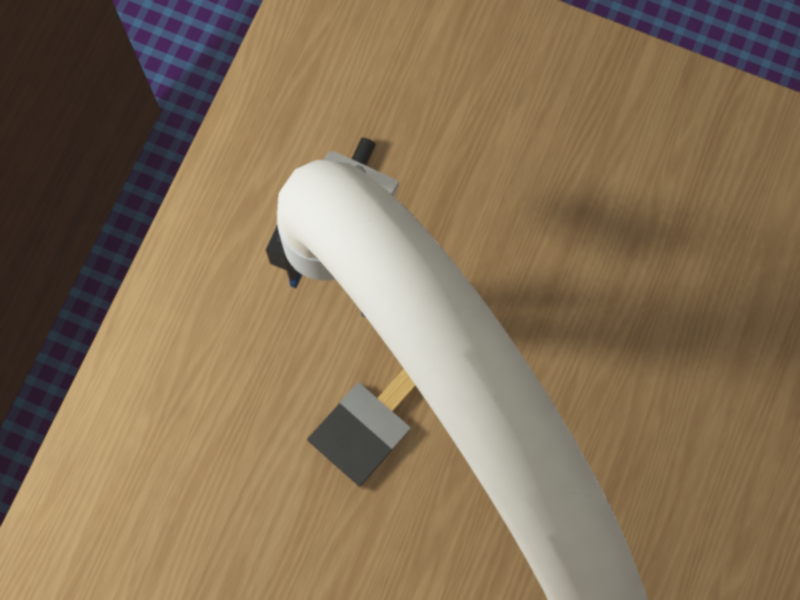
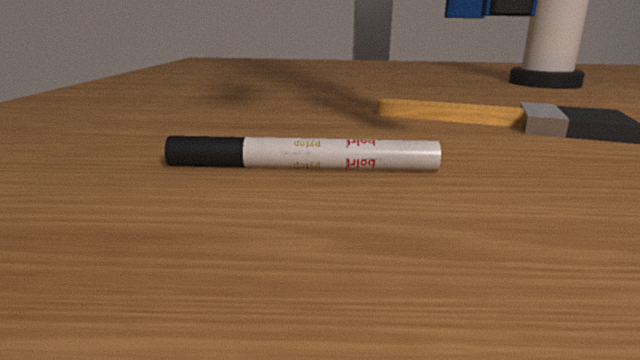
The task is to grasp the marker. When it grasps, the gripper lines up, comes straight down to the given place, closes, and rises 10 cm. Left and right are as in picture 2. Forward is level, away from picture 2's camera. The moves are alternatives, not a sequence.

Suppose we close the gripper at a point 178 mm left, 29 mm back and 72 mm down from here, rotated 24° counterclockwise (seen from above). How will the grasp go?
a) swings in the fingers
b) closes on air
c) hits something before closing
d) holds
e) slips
e

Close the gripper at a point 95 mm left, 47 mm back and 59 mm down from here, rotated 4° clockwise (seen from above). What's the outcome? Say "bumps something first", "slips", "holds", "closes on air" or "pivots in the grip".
closes on air

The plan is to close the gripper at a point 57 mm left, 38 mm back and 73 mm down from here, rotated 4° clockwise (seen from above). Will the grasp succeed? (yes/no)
yes

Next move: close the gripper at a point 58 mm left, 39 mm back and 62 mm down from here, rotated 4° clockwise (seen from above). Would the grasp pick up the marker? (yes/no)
no

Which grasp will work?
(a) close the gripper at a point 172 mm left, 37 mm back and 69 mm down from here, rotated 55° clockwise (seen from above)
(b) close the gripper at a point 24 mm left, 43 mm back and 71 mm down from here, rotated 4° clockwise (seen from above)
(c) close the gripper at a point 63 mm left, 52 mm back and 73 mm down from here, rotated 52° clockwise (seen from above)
(b)

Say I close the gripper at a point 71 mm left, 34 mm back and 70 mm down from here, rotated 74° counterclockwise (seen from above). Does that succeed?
No
